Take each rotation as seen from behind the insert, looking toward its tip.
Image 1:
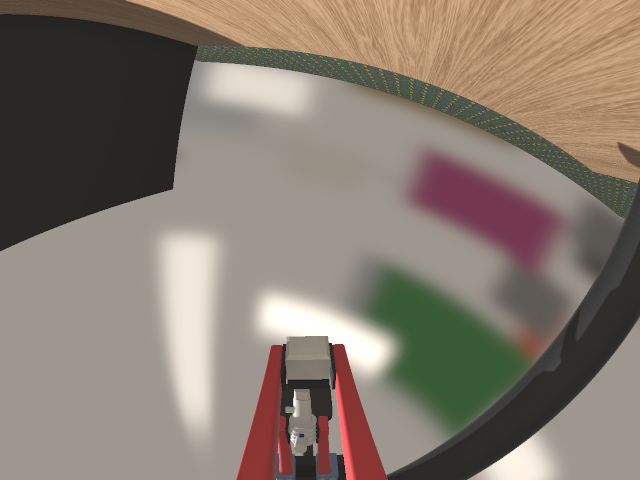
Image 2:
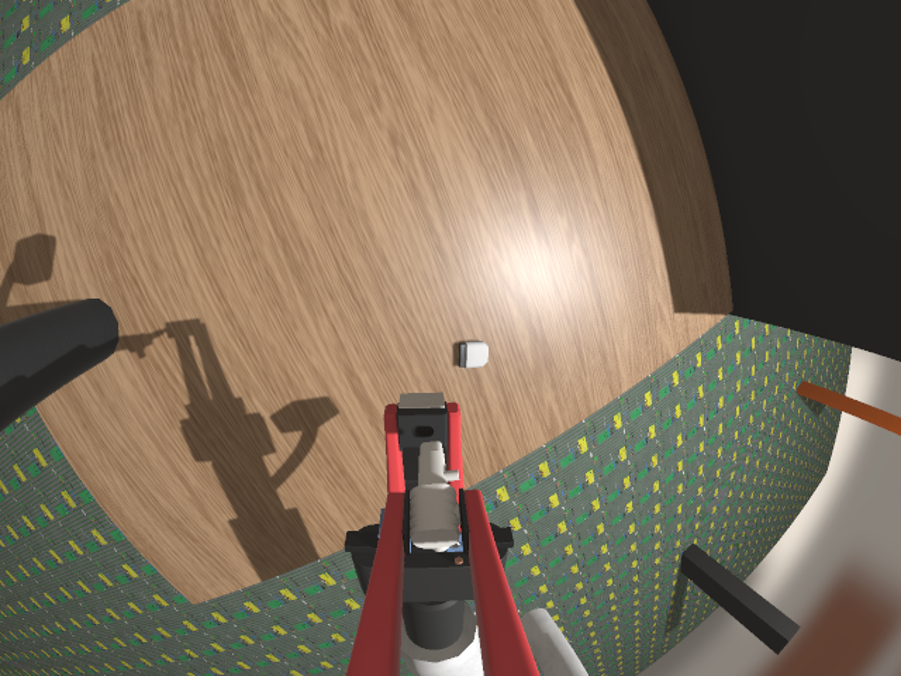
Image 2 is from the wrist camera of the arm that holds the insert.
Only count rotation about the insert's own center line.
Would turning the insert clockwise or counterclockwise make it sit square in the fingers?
Clockwise
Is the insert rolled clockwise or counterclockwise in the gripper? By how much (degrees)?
Counterclockwise, 7°
